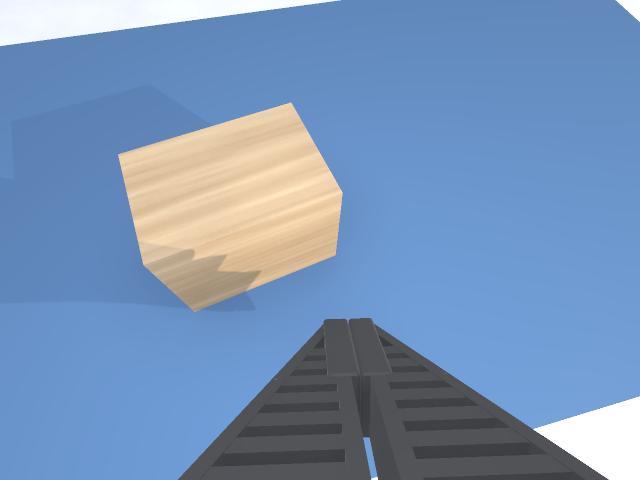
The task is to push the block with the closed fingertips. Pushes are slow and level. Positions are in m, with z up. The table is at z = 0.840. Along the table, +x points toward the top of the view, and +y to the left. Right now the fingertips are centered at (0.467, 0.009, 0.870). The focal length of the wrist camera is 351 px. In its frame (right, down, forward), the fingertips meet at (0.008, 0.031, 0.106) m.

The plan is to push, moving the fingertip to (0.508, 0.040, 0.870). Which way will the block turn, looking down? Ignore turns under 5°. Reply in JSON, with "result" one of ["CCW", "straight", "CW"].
{"result": "straight"}

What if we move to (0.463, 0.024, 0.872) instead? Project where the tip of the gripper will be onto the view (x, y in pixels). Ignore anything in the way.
(297, 357)

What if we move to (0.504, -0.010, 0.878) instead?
(404, 225)
